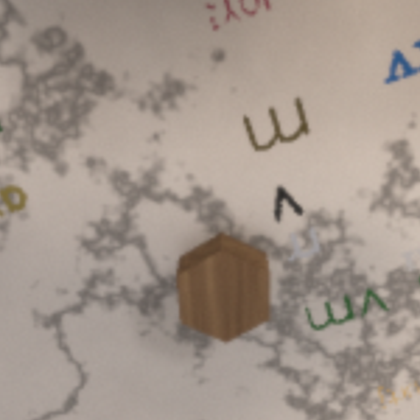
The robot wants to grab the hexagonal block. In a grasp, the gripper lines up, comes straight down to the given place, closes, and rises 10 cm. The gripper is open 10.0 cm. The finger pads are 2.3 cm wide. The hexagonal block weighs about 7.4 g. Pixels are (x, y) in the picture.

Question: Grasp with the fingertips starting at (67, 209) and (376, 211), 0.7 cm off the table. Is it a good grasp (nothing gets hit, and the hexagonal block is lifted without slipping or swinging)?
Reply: No.
